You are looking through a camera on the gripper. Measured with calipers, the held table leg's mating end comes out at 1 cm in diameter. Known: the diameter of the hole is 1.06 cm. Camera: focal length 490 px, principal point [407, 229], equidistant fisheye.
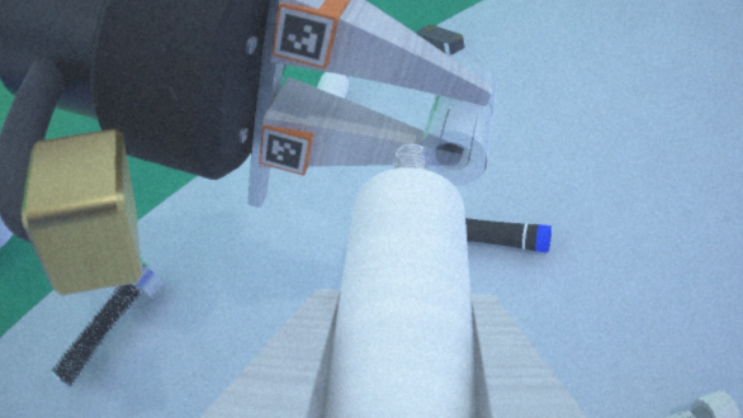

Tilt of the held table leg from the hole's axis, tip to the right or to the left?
Left

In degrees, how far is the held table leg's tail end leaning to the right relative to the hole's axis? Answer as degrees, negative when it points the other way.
+10

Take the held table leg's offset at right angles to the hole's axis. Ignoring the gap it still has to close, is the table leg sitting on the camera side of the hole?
Yes

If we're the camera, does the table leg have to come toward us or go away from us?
away from us

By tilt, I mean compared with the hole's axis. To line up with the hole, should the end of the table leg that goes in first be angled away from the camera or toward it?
toward

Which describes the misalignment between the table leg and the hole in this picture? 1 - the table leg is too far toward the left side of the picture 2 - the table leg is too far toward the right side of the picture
1

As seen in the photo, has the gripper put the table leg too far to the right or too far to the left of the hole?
It has put it too far to the left.
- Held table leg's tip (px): [411, 157]
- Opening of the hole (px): [452, 159]
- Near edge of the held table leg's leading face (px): [414, 143]
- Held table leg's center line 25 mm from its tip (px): [408, 216]
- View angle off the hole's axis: 39°
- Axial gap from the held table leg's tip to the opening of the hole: 8 mm
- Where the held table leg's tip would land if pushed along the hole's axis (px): [416, 141]
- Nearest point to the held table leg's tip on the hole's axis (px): [448, 175]
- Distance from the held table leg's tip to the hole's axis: 12 mm
